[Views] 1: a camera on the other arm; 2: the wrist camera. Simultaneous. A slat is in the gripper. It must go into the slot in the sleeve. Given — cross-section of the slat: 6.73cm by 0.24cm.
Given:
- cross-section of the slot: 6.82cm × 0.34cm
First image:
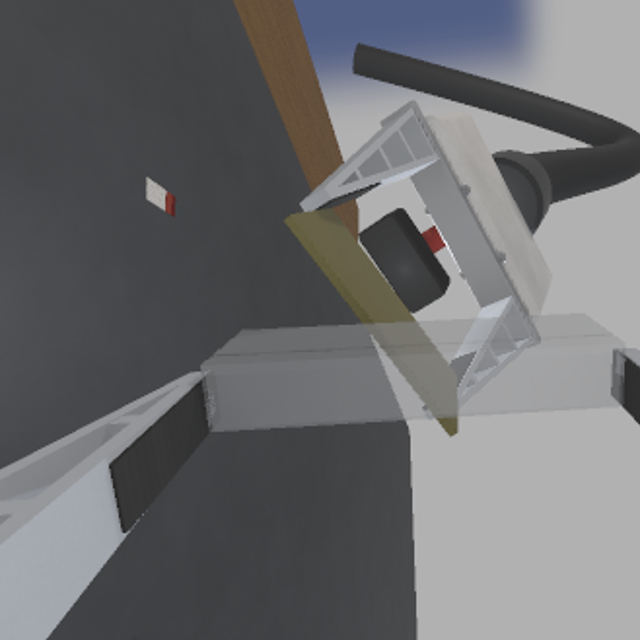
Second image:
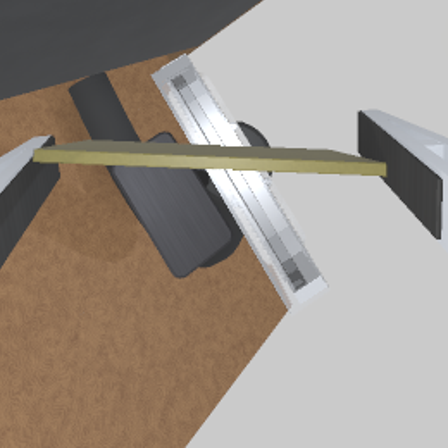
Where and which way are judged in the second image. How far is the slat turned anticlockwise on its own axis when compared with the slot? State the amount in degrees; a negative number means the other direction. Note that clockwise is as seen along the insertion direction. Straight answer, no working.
56.4

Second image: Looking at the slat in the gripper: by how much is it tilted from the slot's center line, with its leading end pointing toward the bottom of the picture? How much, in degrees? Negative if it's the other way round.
-4.3

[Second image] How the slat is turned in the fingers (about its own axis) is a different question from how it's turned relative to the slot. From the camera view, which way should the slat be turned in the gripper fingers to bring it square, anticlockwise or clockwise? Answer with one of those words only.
anticlockwise

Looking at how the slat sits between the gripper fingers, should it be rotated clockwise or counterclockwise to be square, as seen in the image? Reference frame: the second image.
Counterclockwise

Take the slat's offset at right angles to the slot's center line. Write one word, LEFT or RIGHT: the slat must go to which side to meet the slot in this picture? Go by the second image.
RIGHT

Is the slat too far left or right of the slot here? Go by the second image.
left

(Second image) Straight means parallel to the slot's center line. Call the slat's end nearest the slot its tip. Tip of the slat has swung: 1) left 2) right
1

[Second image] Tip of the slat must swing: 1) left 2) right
2

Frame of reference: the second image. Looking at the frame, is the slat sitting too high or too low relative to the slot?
Too high

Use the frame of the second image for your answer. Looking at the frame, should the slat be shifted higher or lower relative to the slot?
Lower
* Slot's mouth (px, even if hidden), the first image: [417, 348]
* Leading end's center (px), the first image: [374, 331]
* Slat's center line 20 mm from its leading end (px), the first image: [385, 310]
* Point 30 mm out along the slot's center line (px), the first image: [416, 315]
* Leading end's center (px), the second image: [208, 149]
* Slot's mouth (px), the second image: [235, 176]
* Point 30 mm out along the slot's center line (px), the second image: [237, 182]
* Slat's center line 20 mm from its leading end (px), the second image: [209, 154]
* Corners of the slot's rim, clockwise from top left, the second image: [171, 80], [181, 74], [306, 283], [296, 290]
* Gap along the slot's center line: 7 mm
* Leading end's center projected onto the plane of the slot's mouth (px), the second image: [209, 149]
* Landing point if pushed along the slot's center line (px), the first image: [372, 340]
